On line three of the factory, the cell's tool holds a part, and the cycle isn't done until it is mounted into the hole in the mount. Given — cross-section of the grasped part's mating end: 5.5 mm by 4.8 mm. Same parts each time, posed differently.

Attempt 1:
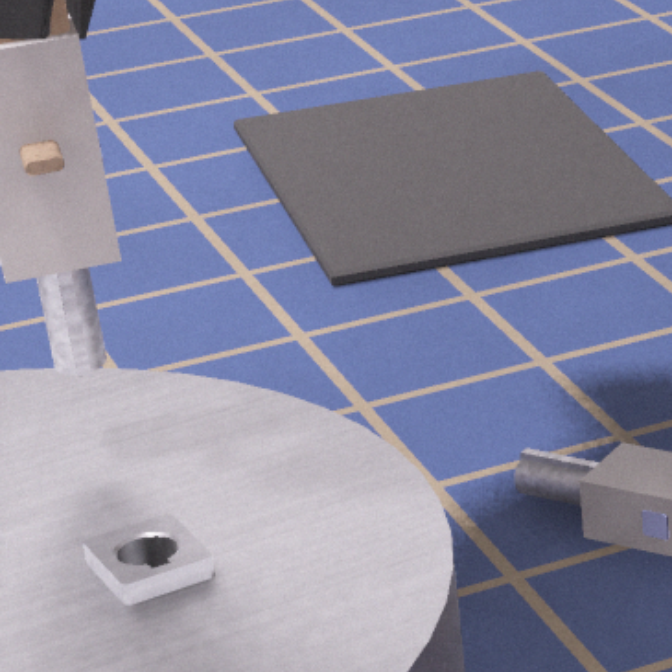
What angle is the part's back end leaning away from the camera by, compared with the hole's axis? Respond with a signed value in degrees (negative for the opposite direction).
1

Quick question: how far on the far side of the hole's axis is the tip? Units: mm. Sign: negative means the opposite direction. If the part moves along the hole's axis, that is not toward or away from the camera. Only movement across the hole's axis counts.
26

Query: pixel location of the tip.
(81, 364)

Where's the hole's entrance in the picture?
(147, 548)

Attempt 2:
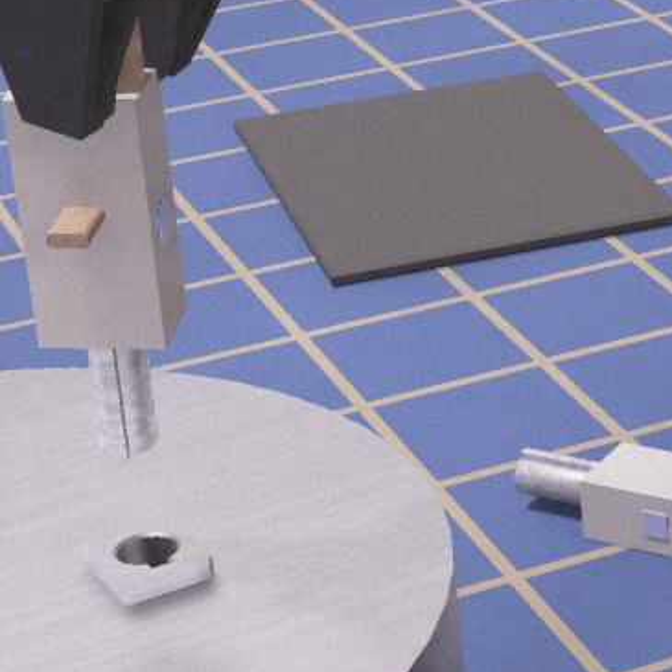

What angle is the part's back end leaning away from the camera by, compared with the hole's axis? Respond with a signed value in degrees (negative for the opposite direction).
-2

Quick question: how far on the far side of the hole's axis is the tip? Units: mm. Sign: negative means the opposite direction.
0

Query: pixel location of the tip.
(129, 442)

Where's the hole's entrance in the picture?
(147, 548)

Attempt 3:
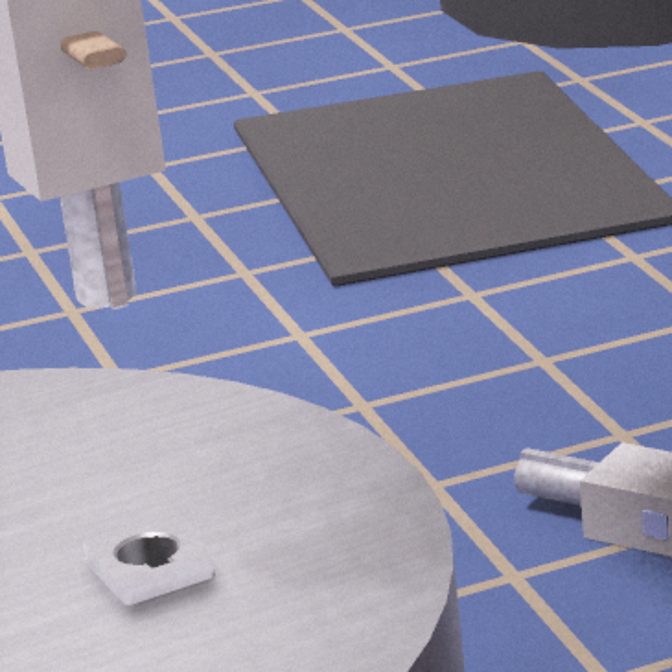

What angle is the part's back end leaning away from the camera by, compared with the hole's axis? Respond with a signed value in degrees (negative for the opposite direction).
0

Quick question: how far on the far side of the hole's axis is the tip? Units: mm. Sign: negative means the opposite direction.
0

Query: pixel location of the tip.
(106, 296)

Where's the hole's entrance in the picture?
(147, 548)

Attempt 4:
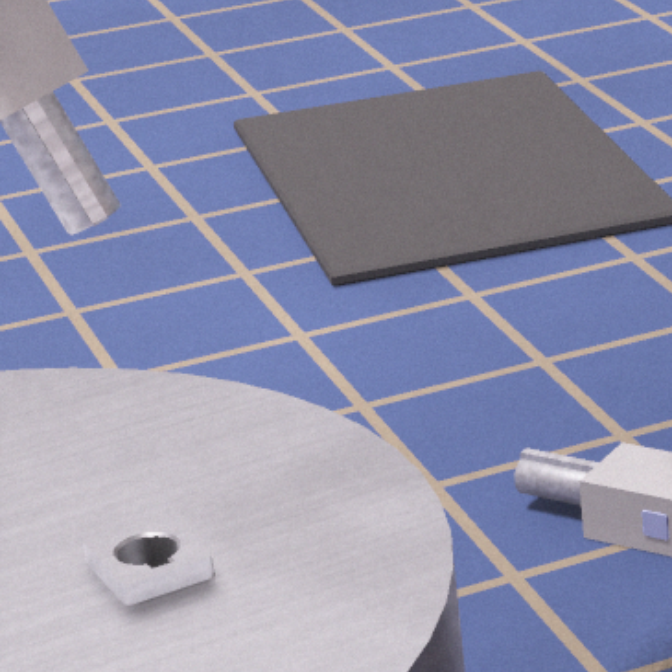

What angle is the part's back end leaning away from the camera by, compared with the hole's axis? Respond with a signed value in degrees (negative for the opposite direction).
13

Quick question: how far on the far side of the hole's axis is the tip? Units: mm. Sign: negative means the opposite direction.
0

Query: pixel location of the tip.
(95, 220)

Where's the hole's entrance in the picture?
(147, 548)

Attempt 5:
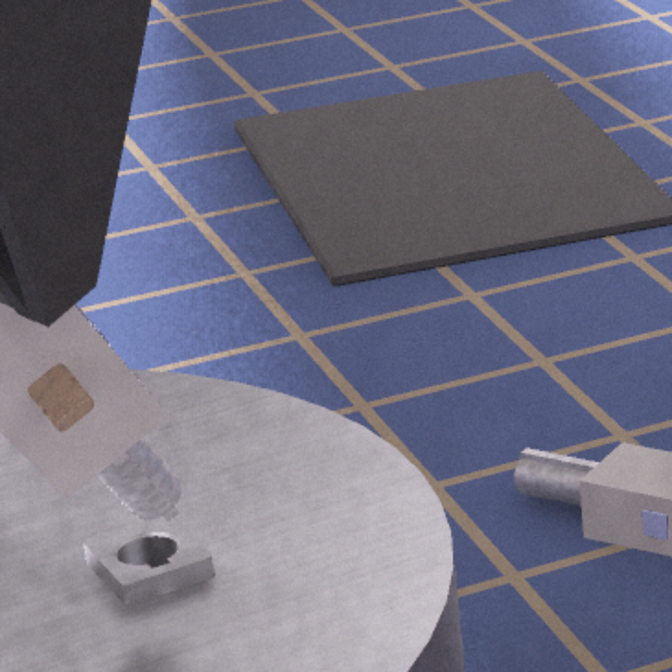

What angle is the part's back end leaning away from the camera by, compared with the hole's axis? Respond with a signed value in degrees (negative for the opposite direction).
-27

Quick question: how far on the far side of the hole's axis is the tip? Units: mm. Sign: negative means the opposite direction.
-3

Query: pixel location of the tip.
(156, 496)

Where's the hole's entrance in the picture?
(147, 548)

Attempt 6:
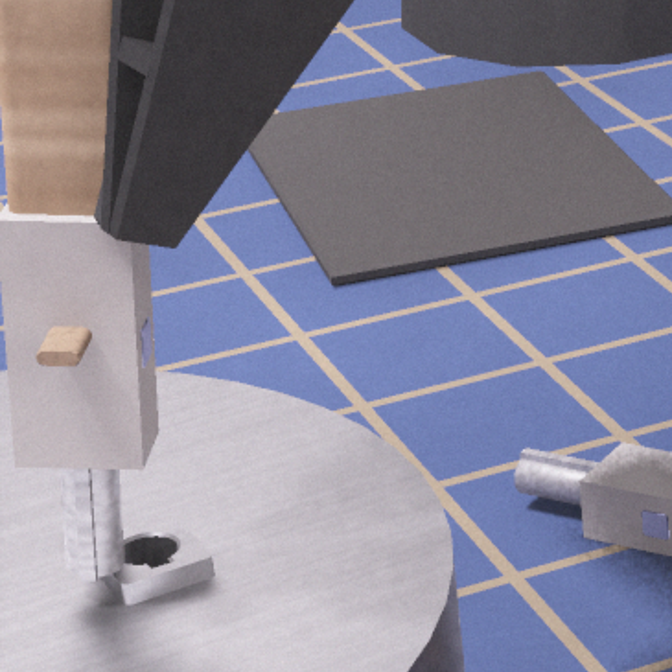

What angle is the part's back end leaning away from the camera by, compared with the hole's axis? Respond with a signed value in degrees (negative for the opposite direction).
1

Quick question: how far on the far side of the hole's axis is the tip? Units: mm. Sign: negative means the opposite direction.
-2

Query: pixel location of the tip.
(95, 564)

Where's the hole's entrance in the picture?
(147, 548)

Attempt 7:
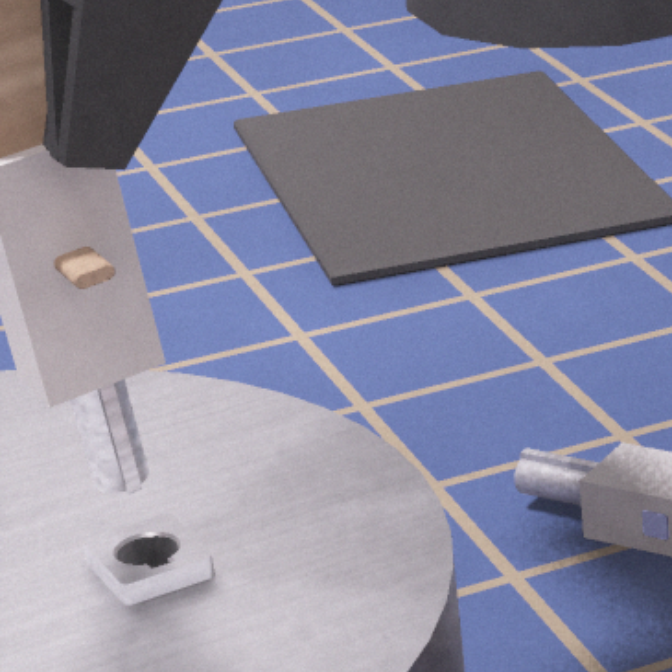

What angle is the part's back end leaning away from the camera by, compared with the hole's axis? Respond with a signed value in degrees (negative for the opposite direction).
-2

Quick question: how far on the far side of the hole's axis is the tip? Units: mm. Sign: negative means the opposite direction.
5

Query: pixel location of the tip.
(122, 479)

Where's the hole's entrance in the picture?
(147, 548)
